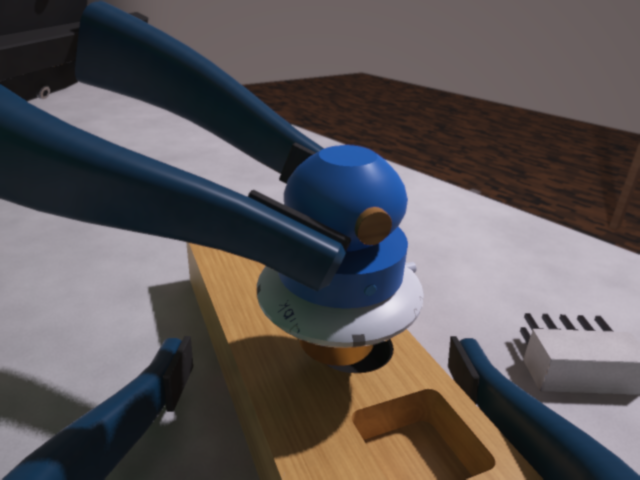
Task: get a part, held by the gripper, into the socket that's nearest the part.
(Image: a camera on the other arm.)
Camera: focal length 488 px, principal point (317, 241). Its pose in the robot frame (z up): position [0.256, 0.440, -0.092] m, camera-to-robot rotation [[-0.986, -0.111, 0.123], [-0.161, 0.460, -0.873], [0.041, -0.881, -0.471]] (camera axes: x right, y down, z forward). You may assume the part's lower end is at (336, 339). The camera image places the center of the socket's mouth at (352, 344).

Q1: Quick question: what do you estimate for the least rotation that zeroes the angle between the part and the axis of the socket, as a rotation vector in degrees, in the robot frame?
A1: [3, 0, 0]
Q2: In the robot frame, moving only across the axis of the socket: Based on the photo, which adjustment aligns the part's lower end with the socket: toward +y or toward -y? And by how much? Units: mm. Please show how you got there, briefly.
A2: Move to the right ≈ 5.9 mm, along [-1.00, -0.06, 0.00]
Move away from the viewer ≈ 10.0 mm, along [0.06, -1.00, 0.00]
y: 5.9 × -0.06 + 10.0 × -1.0 = -10.4 mm
Final answer: -y, 10.4 mm
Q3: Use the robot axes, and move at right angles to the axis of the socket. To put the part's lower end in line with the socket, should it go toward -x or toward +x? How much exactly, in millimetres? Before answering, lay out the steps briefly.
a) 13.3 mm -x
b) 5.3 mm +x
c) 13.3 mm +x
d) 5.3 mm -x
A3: Move to the right ≈ 5.9 mm, along [-1.00, -0.06, 0.00]
Move away from the viewer ≈ 10.0 mm, along [0.06, -1.00, 0.00]
x: 5.9 × -1.0 + 10.0 × 0.06 = -5.3 mm
Final answer: d
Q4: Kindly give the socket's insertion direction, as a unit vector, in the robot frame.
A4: [0.00, 0.00, -1.00]
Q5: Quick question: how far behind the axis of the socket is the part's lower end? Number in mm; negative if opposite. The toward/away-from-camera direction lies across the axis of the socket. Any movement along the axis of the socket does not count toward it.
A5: -10.0
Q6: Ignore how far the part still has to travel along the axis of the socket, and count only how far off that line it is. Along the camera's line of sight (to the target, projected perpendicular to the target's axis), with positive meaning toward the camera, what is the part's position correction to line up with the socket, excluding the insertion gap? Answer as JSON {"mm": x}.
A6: {"mm": -10.0}
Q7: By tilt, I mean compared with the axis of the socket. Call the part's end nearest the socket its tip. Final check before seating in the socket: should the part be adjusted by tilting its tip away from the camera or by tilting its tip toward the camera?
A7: It should be adjusted by tilting its tip 3° toward the camera.
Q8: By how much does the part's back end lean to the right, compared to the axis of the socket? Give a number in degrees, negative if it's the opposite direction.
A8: 0
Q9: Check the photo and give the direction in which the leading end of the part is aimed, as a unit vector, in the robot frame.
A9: [0.00, -0.05, -1.00]
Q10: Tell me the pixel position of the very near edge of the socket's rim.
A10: (351, 370)
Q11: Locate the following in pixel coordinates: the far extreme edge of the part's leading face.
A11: (338, 316)
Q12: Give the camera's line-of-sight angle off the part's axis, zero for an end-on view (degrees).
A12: 48°
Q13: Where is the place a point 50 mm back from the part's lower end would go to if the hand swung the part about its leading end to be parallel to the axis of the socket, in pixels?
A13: (346, 200)
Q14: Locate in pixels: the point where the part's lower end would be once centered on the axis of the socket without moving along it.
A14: (354, 322)
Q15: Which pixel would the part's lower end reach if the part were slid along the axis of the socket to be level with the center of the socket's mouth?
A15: (334, 361)
